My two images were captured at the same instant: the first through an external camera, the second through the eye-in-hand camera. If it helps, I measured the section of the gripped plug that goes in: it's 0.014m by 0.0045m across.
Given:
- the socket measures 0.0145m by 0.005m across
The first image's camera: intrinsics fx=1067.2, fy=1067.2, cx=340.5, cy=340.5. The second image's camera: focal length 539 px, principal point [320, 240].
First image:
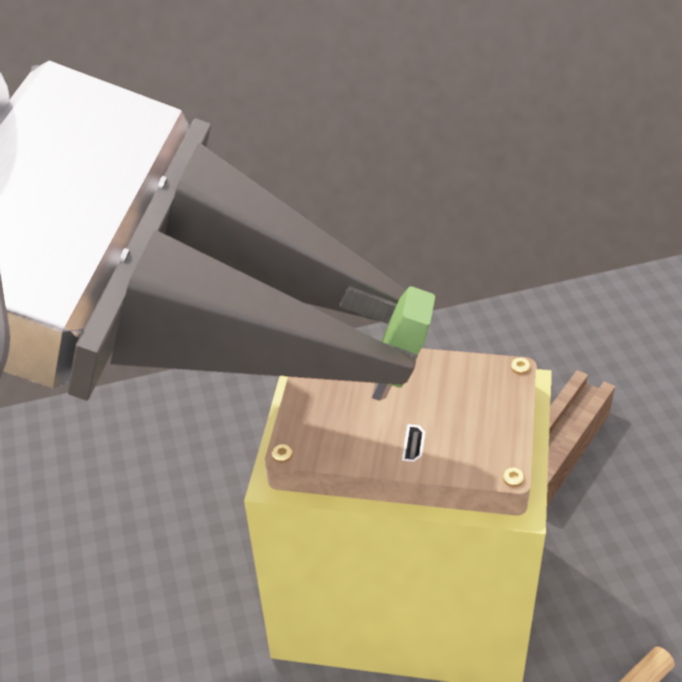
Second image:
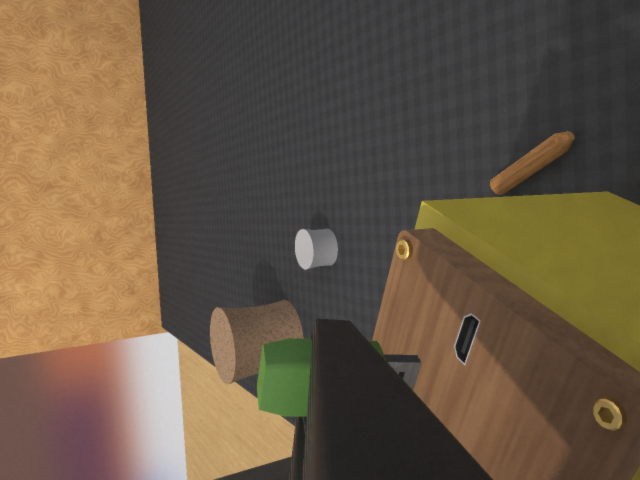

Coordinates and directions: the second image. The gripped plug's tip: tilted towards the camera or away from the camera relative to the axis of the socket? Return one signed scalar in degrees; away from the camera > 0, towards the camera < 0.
-13
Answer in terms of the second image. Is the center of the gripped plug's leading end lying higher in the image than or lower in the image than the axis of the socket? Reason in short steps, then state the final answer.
Tip at [412, 379], socket at [465, 337]
Gap along the axis ≈ 26.8 mm
Pushed straight in, it lands at [492, 359]
Its miss has a component of 27.0 px down in the image
Scale that way ≈ 3.8 px/mm
Offset = 27.0 / 3.8 = 7.1 mm
So: Lower
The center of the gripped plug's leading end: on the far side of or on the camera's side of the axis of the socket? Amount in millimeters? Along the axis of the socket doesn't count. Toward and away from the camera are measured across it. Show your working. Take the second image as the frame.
The second image: tip at [412, 379], socket at [465, 337]
The first image: tip at [381, 384], socket at [414, 443]
Let g be the gap along the axis, d the offset away from the second image's camera, and s the offset downward in the second image
s ≈ 7.1 mm
In the second image it looks 14.8 mm out along the axis: 0.74 g + 0.67 d - 0.02 s = 14.8
In the first image it looks -10.3 mm across the axis (right is positive): 0.77 d - 0.64 s = -10.3
Solving: g = 27.0 mm, d = -7.5 mm
So: Camera's side, 7.5 mm
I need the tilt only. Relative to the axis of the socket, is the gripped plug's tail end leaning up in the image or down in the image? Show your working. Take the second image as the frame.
Tip at [412, 379]
30 mm back along its center line: [289, 377]
If it were straight, that would be at [301, 406]
The difference has a component of 31.2 px up in the image
At about 4.66 px/mm, that's 31.2 / 4.66 = 6.7 mm
Its tail end leans asin(6.7 / 30) = 13° that way, so its tip points down in the image
So: Up
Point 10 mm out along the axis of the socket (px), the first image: [414, 422]
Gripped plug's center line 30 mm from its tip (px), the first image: [411, 320]
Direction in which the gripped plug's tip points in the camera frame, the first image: [-0.27, 0.66, 0.71]
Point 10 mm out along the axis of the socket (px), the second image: [438, 343]
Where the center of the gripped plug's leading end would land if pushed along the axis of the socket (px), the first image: [382, 441]
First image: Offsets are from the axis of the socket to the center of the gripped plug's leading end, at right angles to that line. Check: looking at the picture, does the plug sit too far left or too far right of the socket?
Too far left
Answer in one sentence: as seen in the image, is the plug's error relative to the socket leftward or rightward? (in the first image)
Its error is leftward.
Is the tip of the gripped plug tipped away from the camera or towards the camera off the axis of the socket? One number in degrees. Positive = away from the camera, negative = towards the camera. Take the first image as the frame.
+2
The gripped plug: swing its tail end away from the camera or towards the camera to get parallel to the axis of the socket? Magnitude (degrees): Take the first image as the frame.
Away, 2°
